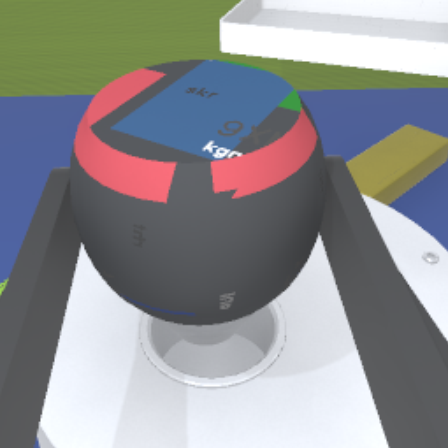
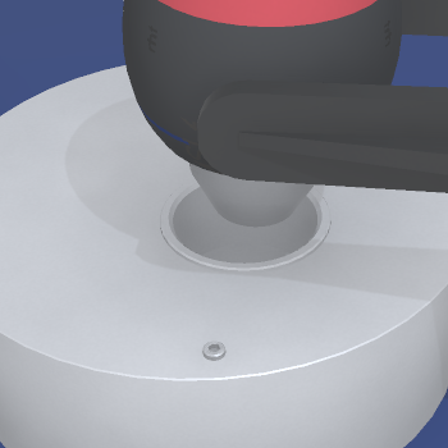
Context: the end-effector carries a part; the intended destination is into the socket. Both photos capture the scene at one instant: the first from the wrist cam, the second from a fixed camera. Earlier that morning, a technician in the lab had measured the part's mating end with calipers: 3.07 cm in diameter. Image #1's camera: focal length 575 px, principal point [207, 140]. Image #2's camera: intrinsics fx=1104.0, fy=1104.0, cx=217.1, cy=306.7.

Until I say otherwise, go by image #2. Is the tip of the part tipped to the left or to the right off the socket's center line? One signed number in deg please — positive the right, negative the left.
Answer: -2
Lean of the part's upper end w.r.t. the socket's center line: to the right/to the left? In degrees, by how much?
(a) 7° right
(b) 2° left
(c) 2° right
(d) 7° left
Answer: c
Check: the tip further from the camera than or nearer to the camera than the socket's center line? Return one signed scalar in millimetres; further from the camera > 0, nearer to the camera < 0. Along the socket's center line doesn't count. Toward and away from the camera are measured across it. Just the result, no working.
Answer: -2.0
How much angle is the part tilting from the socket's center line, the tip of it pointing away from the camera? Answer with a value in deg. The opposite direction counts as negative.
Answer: 1
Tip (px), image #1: [206, 315]
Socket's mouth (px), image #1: [212, 322]
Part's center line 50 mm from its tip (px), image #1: [197, 163]
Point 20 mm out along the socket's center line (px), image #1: [210, 268]
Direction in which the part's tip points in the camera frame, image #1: [0.04, 0.85, 0.53]
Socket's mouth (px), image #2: [245, 214]
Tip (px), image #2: [254, 200]
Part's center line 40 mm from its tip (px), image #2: [260, 49]
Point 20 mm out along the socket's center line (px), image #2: [243, 144]
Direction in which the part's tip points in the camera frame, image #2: [-0.01, 0.74, 0.68]
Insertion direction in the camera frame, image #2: [0.03, 0.75, 0.66]
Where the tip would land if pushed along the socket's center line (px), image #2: [254, 219]
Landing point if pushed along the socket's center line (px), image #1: [206, 329]
